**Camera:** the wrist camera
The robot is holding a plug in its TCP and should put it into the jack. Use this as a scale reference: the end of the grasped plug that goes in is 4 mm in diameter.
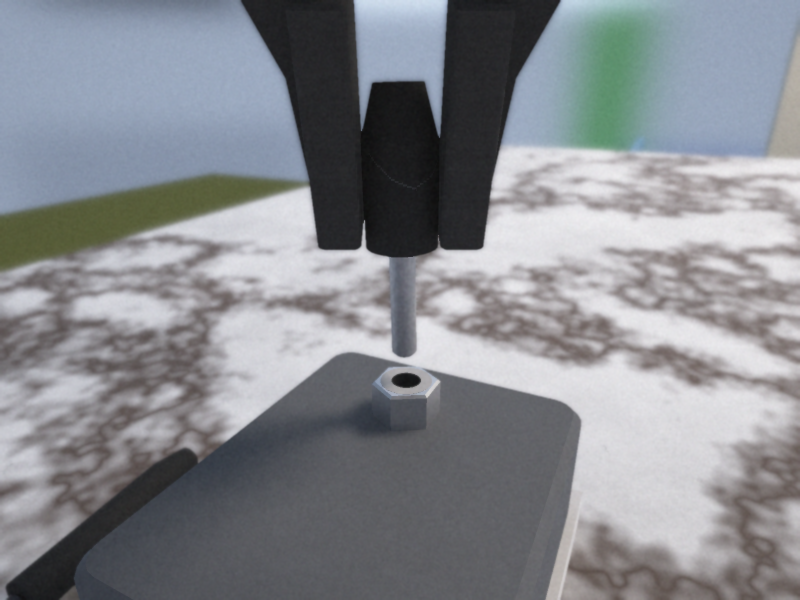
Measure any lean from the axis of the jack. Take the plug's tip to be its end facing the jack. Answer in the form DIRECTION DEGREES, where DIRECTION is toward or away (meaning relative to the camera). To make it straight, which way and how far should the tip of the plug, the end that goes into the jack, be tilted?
toward 2
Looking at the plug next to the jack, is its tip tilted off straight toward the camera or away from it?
Its tip is tilted off away from the camera.
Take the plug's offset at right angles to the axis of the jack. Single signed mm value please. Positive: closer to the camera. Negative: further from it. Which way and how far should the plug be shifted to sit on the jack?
1
